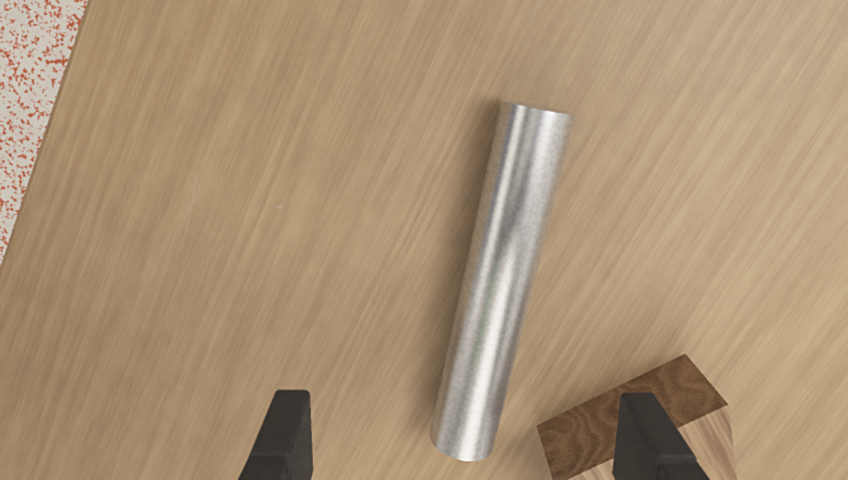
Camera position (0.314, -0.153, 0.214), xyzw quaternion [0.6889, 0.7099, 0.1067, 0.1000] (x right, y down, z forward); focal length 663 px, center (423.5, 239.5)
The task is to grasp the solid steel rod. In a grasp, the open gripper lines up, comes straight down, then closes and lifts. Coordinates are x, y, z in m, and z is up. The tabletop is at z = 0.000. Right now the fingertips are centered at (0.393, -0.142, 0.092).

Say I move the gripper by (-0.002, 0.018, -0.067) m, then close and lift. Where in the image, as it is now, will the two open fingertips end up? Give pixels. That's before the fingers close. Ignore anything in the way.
(404, 304) and (613, 306)

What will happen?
The fingers miss it, and close on air.

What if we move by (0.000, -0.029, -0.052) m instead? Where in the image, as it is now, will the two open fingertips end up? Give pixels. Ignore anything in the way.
(237, 326) and (462, 328)

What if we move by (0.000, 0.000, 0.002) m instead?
(310, 438) and (618, 440)

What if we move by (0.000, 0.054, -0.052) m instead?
(530, 333) and (752, 335)
